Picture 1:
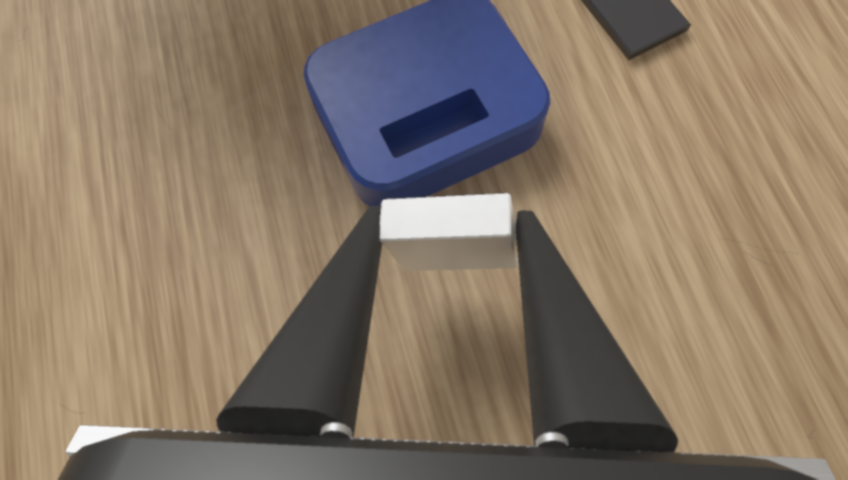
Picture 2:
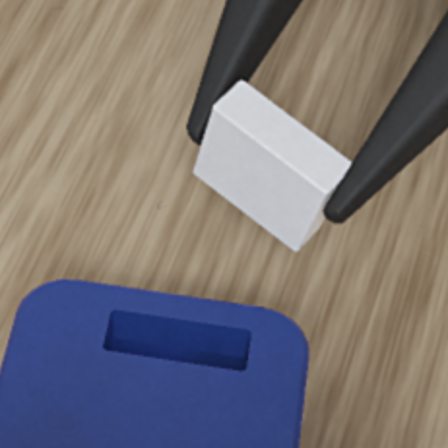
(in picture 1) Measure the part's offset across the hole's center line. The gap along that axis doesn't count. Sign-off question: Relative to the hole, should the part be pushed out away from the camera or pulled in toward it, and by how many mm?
Out away from the camera, 43.9 mm

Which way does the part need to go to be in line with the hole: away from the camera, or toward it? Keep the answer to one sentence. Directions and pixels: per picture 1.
It needs to go away from the camera.

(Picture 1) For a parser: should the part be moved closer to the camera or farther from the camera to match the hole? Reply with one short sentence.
It should be moved farther from the camera.

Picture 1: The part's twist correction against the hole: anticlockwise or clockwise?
The twist correction is anticlockwise.

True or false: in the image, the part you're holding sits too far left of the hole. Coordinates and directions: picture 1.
False

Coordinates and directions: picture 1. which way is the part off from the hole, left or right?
right

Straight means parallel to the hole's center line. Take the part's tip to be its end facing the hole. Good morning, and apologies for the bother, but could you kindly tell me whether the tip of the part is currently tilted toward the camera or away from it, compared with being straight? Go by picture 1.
Toward

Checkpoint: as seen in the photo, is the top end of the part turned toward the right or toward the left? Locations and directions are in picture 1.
left

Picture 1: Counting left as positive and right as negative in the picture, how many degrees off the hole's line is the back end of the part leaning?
11°

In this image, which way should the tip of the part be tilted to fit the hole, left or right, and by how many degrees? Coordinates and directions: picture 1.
Left, 11 degrees
